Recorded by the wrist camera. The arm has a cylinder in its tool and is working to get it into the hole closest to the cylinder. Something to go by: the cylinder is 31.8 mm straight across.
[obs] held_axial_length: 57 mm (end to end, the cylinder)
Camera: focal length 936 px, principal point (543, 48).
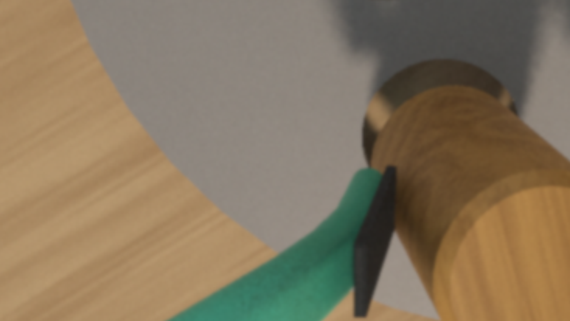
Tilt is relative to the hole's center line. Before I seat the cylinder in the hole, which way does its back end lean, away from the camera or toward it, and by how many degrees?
Away from the camera, by 2 degrees.

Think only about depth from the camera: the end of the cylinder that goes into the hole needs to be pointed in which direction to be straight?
Away from the camera

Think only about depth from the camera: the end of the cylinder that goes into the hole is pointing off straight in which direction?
Toward the camera

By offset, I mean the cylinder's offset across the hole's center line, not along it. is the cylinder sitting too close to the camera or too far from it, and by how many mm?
too far from the camera, 2.7 mm

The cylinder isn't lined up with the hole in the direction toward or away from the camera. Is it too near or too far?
Too far

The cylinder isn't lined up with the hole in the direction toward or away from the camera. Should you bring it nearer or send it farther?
Nearer

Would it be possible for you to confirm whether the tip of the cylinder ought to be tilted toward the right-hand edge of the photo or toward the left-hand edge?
It ought to be tilted toward the right-hand edge.

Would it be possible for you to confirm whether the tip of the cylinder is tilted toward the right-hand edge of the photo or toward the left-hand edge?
It is tilted toward the left-hand edge.

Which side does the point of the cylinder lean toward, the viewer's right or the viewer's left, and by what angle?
The viewer's left, 11°
